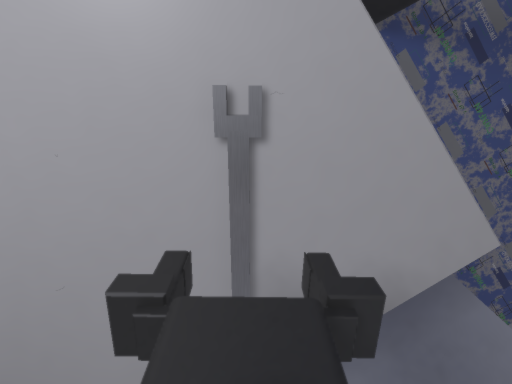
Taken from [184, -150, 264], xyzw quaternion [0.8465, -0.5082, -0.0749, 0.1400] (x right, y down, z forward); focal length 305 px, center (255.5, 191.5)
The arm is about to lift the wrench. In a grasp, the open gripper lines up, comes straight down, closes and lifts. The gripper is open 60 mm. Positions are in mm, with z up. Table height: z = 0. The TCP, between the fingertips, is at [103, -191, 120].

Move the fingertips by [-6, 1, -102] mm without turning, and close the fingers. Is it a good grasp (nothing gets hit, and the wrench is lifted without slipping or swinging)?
No.

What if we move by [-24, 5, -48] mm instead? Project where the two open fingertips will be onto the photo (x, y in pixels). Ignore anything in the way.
[184, 254] and [268, 255]

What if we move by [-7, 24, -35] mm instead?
[163, 231] and [257, 232]
